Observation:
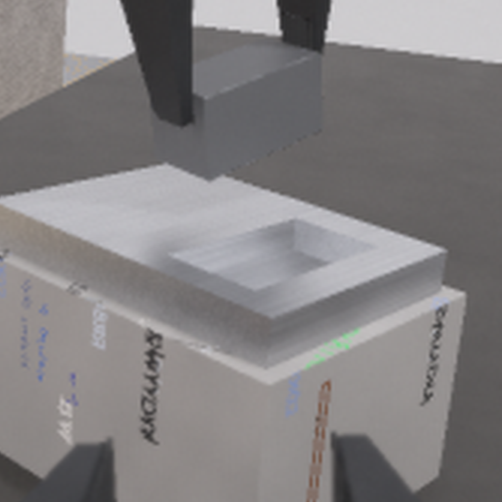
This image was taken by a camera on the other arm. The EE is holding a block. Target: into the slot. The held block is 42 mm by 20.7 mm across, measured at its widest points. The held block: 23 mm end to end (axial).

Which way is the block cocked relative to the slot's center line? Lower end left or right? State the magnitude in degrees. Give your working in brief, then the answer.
Lower end at [241, 145]
20 mm back along its center line: [237, 74]
If it were straight, that would be at [248, 71]
The difference has a component of 10.4 px left
At about 3.84 px/mm, that's 10.4 / 3.84 = 2.7 mm
Its upper end leans asin(2.7 / 20) = 8° that way, so its lower end points right
Final answer: right, 8°
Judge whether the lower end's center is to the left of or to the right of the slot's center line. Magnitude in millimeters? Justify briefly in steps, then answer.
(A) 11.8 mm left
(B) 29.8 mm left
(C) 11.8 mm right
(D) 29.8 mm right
Lower end at [241, 145], slot at [277, 250]
Gap along the axis ≈ 15.4 mm
Pushed straight in, it lands at [235, 200]
Its miss has a component of 46.4 px left
Scale that way ≈ 3.94 px/mm
Offset = 46.4 / 3.94 = 11.8 mm
Final answer: A
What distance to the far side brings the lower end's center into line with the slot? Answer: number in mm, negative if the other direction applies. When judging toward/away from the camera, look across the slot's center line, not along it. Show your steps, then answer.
Lower end at [241, 145], slot at [277, 250]
Gap along the axis ≈ 15.4 mm
Pushed straight in, it lands at [235, 200]
Its miss has a component of 45.6 px to the far side
Scale that way ≈ 1.23 px/mm
Offset = 45.6 / 1.23 = 37.1 mm
Final answer: -37.1
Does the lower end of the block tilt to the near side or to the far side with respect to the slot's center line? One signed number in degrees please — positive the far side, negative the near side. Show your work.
If it were straight, the block would be seen about 76° from end-on
It's seen about 66° from end-on
Its upper end leans 76 - 66 = 10° to the near side, so its lower end points to the far side
Final answer: 10
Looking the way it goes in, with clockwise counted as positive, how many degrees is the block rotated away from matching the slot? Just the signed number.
+5
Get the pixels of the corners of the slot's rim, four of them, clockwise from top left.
[167, 255], [295, 217], [379, 246], [255, 290]
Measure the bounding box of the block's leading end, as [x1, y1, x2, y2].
[158, 113, 320, 181]
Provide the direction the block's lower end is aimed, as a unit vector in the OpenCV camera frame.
[0.05, 0.91, 0.42]
